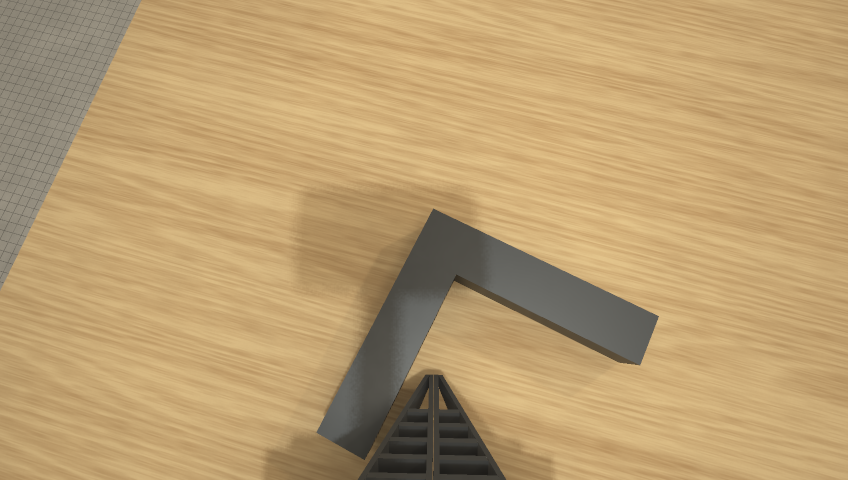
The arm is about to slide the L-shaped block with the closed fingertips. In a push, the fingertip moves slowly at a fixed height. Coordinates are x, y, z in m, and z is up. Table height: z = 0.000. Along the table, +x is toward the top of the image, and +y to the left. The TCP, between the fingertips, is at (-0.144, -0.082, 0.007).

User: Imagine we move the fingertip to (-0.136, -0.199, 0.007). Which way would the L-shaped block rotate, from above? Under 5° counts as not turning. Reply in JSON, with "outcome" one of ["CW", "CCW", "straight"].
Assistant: {"outcome": "straight"}

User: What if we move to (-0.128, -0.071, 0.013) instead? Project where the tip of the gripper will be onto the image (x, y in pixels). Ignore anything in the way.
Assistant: (405, 341)
